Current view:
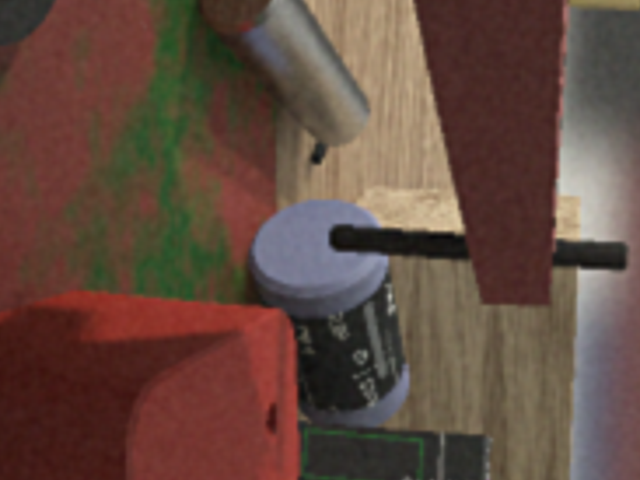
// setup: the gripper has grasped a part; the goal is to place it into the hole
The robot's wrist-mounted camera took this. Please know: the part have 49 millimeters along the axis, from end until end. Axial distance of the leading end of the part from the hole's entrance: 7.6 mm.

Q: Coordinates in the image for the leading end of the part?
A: (331, 237)

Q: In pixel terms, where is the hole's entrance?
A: (272, 419)

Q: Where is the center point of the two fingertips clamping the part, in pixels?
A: (520, 276)

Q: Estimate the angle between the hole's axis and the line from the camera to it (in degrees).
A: 71

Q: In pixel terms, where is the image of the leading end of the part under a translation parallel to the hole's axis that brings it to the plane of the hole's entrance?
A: (289, 234)

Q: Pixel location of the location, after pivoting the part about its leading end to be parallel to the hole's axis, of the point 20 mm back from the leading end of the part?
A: (449, 243)

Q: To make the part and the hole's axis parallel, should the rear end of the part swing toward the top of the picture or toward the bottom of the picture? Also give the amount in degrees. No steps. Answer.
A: 2° up

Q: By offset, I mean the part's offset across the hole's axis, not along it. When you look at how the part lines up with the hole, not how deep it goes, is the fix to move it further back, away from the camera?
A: No

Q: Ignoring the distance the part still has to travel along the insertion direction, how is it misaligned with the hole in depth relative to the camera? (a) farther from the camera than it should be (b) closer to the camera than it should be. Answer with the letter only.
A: a

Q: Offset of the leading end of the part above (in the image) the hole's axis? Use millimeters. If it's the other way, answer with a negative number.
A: 31

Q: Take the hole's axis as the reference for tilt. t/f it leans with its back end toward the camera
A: true

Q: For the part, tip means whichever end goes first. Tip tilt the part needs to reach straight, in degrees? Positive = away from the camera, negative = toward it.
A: -4°
